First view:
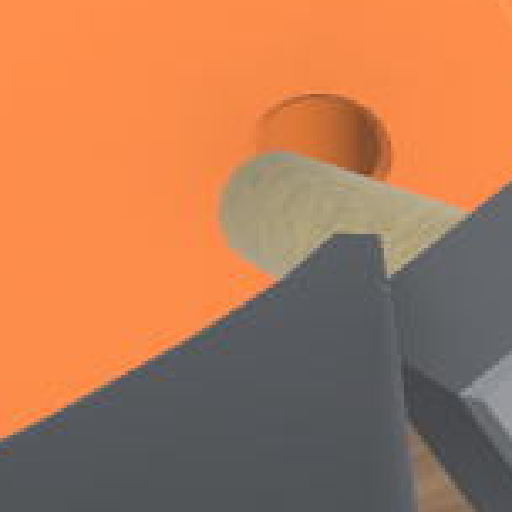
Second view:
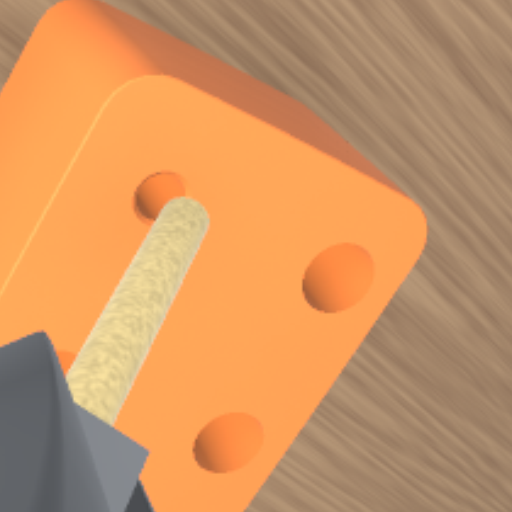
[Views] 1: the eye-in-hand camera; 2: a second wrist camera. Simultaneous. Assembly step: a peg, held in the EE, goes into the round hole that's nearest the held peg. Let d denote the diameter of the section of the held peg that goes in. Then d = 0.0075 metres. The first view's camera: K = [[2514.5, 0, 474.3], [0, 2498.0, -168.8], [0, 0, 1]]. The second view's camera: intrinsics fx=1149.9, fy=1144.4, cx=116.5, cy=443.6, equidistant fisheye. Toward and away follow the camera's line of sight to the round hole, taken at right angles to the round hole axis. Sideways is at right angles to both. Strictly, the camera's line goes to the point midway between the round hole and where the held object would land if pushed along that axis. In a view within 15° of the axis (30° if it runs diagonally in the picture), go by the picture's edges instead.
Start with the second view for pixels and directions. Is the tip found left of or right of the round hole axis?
right

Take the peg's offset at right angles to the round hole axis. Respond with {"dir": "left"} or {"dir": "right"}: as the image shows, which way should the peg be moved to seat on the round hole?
{"dir": "left"}

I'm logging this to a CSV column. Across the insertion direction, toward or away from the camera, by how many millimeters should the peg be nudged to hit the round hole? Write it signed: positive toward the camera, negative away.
3

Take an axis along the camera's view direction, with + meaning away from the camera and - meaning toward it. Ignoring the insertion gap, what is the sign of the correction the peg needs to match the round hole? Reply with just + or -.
-

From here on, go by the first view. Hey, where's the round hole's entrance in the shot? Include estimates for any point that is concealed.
(319, 156)

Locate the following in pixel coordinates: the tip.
(277, 209)

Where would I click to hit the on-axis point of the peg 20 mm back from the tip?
(351, 243)

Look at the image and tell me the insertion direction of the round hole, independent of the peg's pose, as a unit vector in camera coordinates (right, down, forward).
[-0.05, -0.42, 0.91]

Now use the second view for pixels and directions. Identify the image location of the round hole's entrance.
(162, 199)

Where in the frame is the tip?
(184, 219)

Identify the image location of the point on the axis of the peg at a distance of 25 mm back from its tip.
(142, 298)

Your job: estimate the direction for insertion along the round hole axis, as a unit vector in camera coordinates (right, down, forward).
[-0.25, -0.58, 0.77]

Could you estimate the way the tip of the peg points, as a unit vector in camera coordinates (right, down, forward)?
[0.27, -0.59, 0.76]

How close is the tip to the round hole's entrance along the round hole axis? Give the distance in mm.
4 mm

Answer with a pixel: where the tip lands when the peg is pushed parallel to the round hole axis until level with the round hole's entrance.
(176, 207)

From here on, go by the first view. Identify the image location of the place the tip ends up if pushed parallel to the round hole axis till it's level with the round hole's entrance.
(279, 173)

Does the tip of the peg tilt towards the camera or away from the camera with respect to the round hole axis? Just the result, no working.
away

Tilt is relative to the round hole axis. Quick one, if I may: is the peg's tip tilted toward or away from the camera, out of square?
Away
